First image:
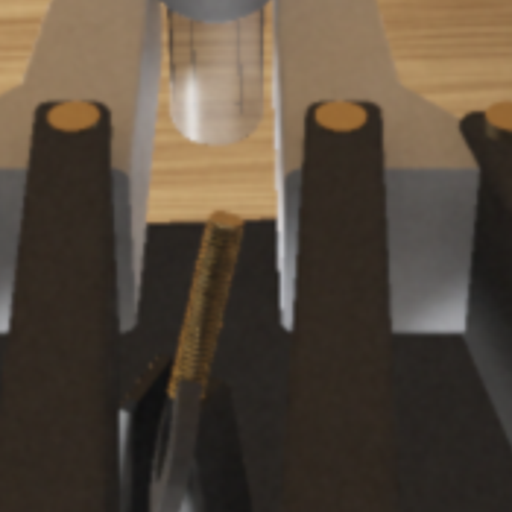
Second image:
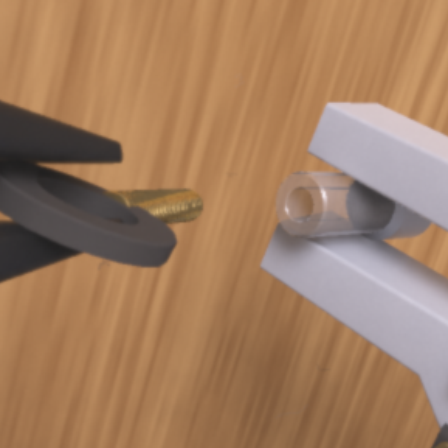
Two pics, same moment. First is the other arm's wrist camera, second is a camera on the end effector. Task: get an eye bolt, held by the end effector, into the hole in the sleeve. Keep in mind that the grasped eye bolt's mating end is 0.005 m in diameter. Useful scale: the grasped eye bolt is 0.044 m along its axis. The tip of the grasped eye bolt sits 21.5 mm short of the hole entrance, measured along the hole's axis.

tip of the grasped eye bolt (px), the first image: [226, 218]
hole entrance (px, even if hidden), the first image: [217, 114]
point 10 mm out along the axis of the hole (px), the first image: [218, 171]
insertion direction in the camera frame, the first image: [0.00, -0.80, -0.61]
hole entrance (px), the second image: [299, 204]
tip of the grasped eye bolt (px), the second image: [187, 205]
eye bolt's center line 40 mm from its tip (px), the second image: [54, 214]
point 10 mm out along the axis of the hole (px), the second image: [256, 205]
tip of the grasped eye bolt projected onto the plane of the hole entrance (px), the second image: [287, 203]
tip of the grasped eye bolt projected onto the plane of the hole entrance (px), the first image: [225, 101]

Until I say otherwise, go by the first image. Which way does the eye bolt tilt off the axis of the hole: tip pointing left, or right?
right

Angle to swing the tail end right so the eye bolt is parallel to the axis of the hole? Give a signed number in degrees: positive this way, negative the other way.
13

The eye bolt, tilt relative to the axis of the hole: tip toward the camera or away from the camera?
away

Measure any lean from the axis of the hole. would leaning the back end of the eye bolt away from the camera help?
yes

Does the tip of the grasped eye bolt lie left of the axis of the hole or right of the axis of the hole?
right

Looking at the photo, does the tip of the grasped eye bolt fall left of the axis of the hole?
no

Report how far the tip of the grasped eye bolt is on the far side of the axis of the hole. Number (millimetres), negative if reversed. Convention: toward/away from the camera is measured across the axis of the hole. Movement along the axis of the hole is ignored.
2.3

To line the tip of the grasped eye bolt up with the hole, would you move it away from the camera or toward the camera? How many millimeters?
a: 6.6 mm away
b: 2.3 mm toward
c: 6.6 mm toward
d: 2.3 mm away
b
